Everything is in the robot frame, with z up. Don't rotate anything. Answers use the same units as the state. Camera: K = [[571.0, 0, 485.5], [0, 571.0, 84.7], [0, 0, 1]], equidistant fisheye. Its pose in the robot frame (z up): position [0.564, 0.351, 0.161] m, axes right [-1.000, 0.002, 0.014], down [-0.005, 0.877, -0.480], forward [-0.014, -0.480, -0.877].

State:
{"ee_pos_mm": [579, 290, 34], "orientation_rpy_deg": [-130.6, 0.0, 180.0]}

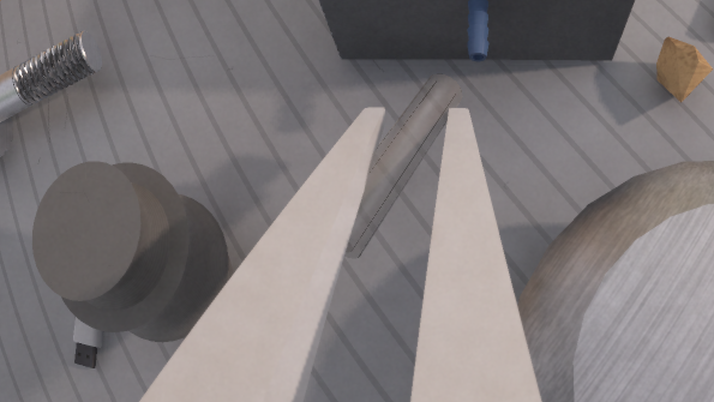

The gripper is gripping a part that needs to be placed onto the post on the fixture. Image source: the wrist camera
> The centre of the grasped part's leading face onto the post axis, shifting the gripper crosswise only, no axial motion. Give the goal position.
[571, 290, 34]

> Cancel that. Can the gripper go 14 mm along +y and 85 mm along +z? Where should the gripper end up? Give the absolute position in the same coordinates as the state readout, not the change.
[579, 304, 119]
